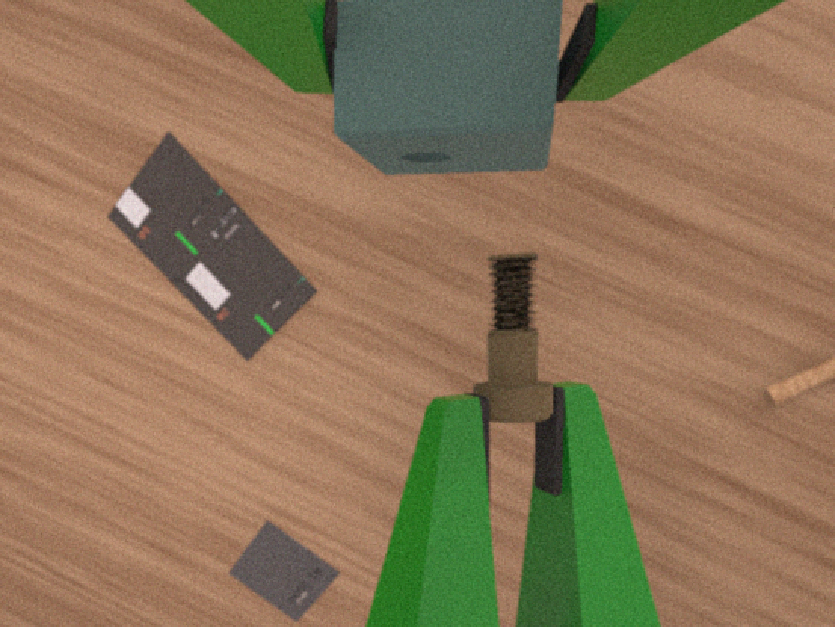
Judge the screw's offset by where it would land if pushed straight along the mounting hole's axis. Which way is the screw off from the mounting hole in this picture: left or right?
right

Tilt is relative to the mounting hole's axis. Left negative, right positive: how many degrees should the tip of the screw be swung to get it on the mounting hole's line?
4°

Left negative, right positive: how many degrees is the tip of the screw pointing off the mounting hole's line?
-4°

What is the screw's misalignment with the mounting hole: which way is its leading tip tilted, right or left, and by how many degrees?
Left, 4 degrees

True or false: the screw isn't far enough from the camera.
True
